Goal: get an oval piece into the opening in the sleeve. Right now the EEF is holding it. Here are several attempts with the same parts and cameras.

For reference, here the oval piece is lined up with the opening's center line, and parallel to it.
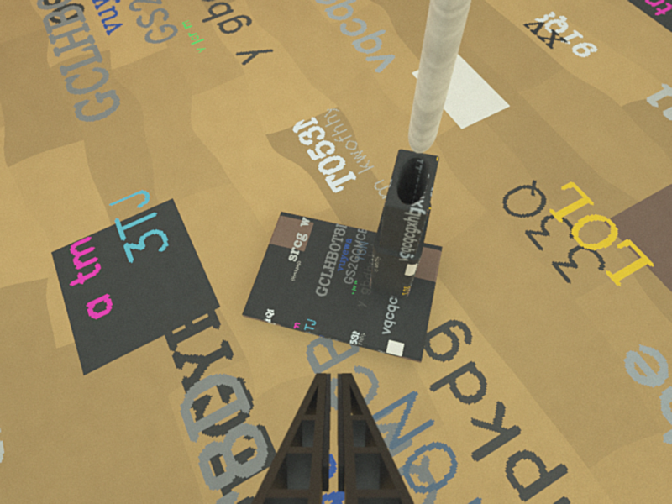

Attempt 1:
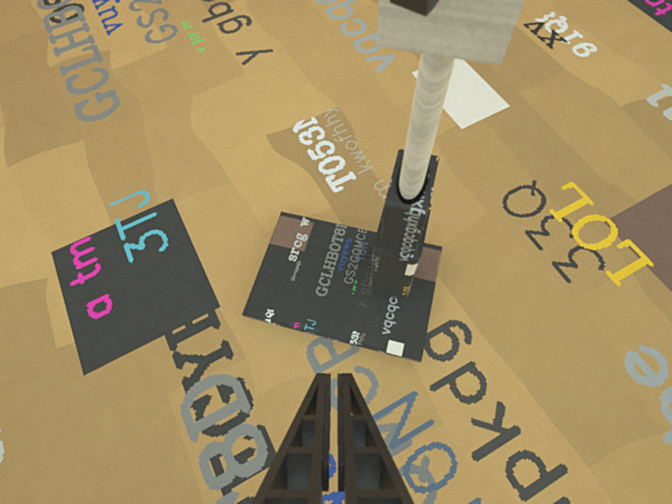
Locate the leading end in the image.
(412, 177)
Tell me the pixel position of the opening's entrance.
(412, 179)
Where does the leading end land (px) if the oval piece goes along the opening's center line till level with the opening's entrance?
(412, 177)
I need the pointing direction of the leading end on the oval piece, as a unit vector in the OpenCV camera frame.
[0.03, 0.44, 0.90]

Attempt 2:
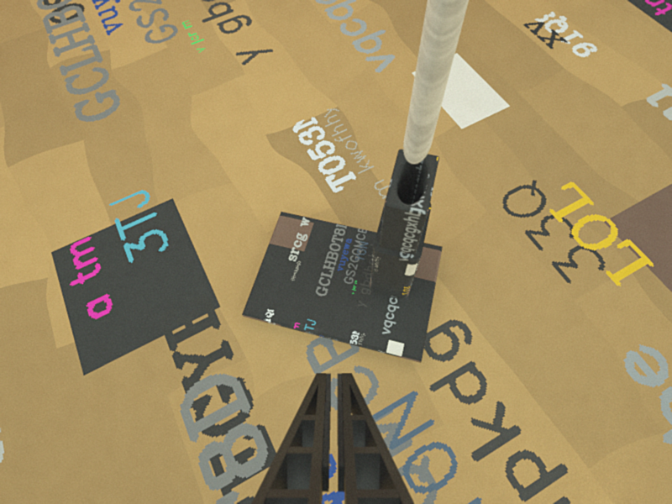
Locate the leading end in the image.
(418, 139)
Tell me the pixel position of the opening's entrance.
(412, 179)
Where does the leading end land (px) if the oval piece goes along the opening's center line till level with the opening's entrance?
(410, 179)
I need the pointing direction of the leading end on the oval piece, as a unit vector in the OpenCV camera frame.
[0.03, 0.44, 0.90]

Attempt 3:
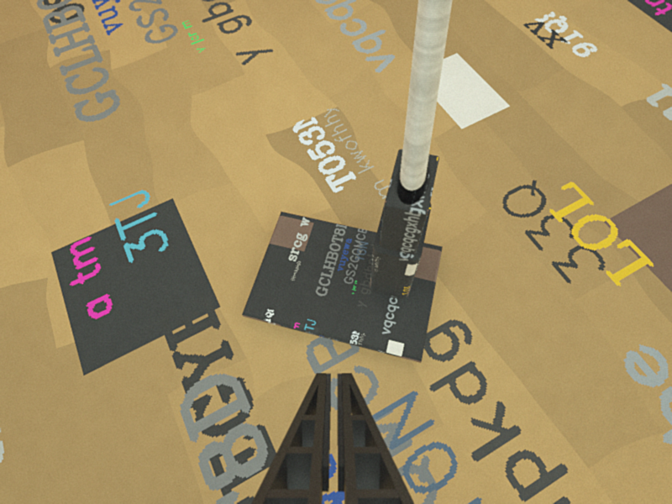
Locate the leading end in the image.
(412, 174)
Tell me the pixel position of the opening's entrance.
(412, 179)
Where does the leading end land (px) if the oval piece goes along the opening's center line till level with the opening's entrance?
(411, 183)
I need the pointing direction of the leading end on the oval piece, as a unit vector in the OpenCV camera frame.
[0.01, 0.74, 0.68]

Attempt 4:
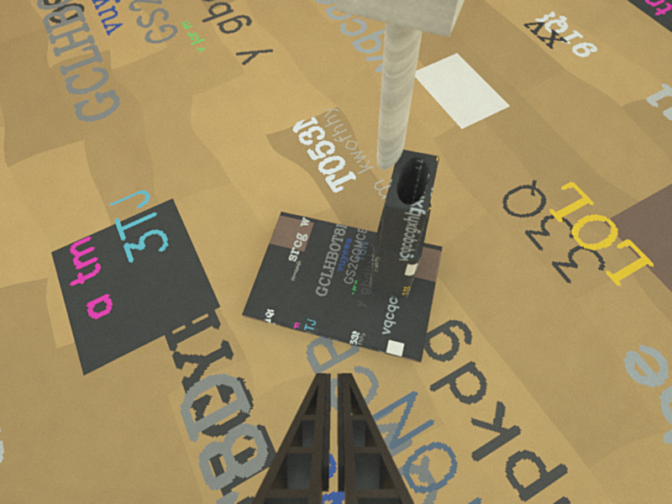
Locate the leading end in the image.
(390, 149)
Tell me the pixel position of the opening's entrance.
(412, 179)
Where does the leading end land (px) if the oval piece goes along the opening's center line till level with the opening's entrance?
(390, 153)
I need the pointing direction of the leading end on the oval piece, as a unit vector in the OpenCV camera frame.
[0.05, 0.40, 0.92]

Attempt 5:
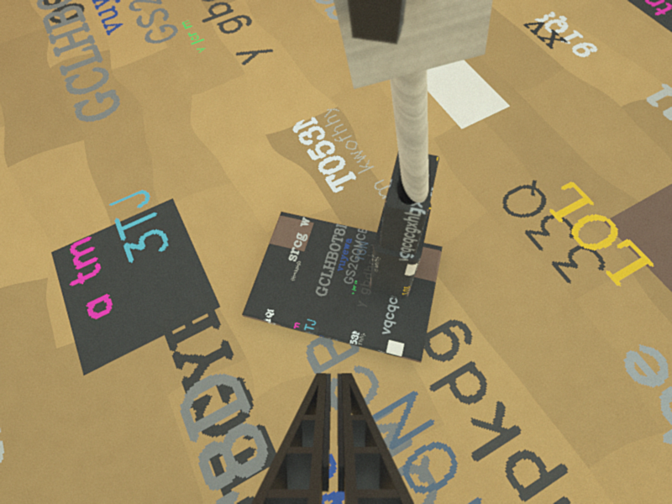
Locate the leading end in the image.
(414, 179)
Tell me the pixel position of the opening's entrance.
(412, 179)
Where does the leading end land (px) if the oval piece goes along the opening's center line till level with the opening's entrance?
(413, 185)
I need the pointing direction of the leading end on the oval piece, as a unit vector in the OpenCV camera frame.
[0.20, 0.38, 0.90]

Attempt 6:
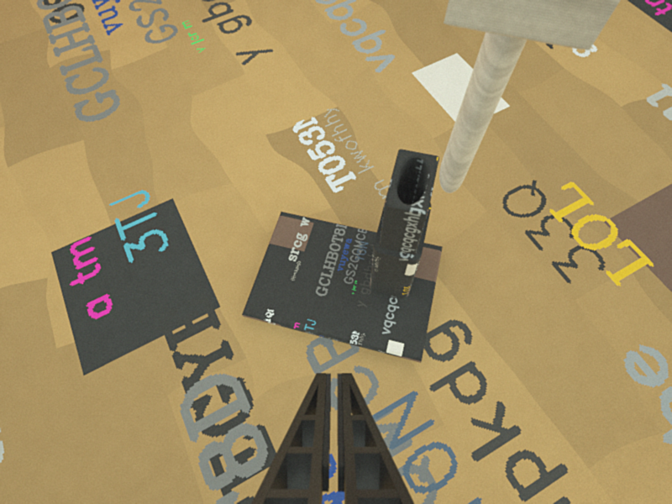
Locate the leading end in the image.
(453, 169)
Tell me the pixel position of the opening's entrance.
(412, 179)
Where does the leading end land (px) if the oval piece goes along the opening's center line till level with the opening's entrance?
(447, 187)
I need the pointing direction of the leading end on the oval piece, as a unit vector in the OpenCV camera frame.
[0.03, 0.40, 0.92]

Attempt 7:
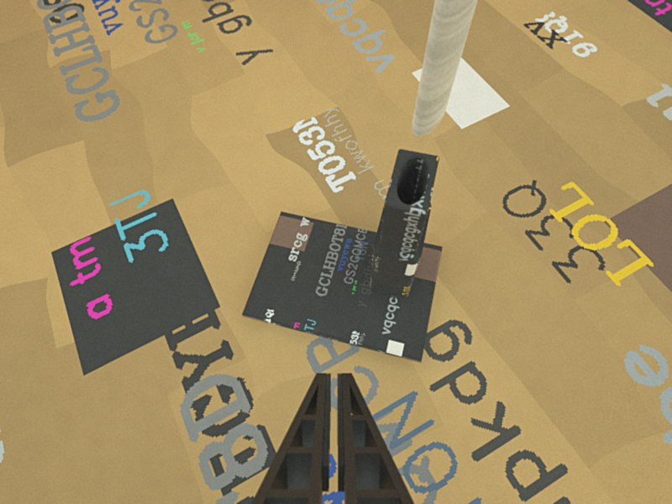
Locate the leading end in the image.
(429, 114)
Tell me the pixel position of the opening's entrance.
(412, 179)
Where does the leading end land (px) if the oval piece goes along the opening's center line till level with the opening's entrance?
(421, 150)
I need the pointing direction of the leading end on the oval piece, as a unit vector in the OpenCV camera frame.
[0.05, 0.37, 0.93]
